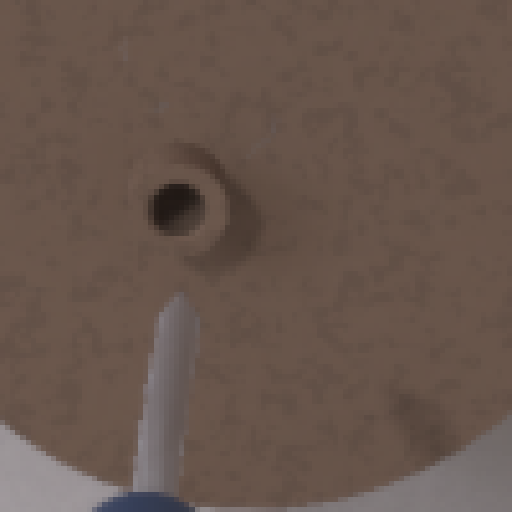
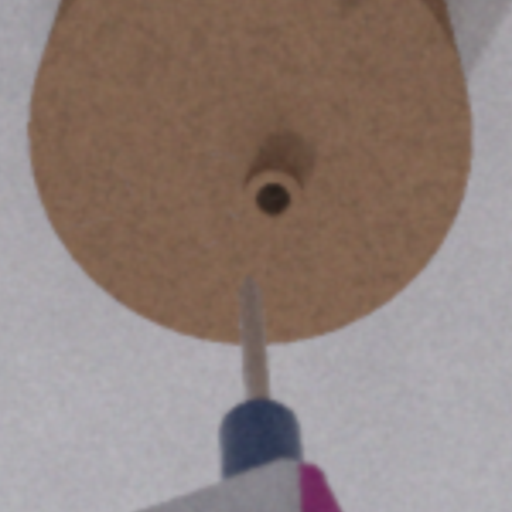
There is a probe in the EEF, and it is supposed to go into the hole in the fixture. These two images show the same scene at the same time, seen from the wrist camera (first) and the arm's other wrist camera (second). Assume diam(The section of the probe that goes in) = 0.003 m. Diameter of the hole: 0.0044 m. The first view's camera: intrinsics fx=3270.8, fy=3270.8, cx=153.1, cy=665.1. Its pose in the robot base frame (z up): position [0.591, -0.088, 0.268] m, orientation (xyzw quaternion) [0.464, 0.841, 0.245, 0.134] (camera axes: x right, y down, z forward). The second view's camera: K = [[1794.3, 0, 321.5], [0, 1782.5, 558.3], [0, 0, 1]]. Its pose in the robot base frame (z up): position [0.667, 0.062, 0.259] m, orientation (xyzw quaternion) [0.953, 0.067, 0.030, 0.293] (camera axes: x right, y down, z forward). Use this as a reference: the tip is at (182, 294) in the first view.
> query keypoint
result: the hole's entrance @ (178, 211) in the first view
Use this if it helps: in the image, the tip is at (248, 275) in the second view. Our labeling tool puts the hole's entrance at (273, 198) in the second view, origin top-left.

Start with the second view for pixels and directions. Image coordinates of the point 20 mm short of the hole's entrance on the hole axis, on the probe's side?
(272, 263)
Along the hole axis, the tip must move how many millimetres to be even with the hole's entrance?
20.9 mm
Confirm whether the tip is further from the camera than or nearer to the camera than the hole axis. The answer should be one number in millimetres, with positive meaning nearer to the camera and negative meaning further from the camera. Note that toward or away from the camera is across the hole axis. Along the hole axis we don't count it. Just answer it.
-1.3
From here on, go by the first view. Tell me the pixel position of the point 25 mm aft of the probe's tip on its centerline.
(157, 472)
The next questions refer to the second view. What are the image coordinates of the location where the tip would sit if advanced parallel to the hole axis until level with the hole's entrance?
(251, 207)
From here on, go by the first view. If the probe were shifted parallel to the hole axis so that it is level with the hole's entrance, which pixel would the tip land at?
(179, 173)
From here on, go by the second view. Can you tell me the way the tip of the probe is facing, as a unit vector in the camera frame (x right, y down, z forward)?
[-0.07, -0.61, 0.79]
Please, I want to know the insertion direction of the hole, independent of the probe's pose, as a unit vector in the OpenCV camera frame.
[-0.02, -0.56, 0.83]
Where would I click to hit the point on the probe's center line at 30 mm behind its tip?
(258, 409)
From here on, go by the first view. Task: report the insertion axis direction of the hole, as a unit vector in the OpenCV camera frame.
[0.00, -0.54, 0.84]
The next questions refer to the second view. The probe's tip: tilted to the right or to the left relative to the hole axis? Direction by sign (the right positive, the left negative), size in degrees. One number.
-3
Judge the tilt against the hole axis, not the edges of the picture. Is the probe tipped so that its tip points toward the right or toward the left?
Its tip points toward the left.
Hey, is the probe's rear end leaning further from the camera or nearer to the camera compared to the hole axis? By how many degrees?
Further, 3 deg
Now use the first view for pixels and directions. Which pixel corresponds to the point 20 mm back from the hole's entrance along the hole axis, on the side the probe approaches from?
(180, 328)
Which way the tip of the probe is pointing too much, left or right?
It points too much to the right.
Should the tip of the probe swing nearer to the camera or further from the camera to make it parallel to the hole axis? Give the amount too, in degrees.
Further, 1 deg
